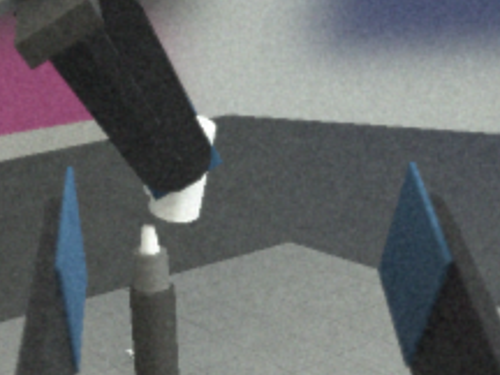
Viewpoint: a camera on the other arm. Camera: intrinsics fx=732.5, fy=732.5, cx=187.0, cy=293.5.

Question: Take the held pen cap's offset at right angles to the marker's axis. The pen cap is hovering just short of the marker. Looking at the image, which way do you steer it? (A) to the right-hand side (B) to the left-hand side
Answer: B

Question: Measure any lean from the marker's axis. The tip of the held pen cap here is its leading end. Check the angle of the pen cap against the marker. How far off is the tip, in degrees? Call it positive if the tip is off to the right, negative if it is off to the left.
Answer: -11°

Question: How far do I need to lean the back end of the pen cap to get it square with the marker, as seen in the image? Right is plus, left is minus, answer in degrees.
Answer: -11°

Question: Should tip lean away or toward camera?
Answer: toward

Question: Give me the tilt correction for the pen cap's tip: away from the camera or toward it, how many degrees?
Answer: Toward the camera, 11°
